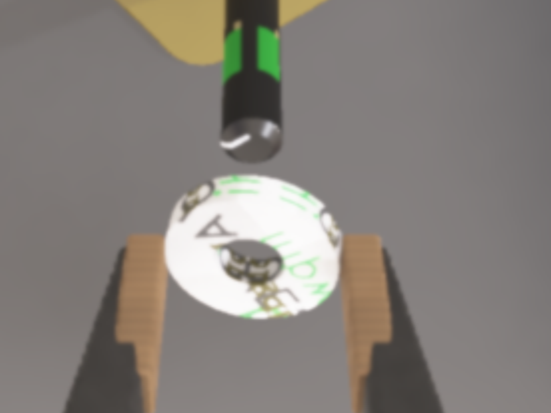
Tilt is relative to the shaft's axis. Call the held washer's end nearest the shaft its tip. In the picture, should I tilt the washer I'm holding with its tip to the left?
Yes
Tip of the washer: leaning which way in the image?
Right
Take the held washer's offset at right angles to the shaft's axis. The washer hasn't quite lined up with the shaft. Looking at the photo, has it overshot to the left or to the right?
It has overshot to the right.
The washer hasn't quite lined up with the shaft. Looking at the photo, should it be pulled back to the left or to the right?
It should be pulled back to the left.
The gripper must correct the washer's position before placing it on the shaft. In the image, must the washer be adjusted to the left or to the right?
To the left
